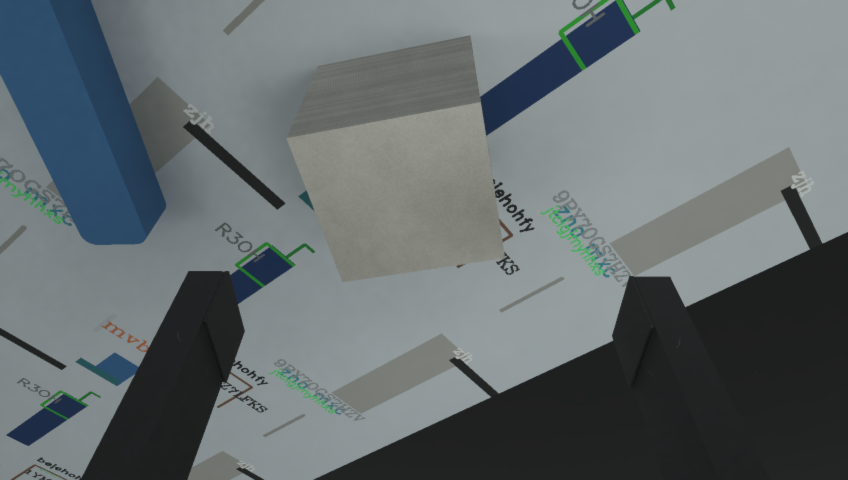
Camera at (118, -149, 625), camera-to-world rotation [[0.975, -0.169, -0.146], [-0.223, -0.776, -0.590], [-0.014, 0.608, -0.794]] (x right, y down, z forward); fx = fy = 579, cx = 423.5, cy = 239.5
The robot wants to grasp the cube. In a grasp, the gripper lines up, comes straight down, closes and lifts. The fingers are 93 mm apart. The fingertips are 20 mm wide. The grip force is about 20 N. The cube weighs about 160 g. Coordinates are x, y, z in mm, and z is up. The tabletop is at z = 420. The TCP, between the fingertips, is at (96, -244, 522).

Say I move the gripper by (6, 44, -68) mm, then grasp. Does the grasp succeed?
No

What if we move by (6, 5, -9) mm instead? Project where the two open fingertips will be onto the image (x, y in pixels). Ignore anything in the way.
(261, 261) and (635, 266)

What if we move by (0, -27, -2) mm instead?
(280, 367) and (620, 372)
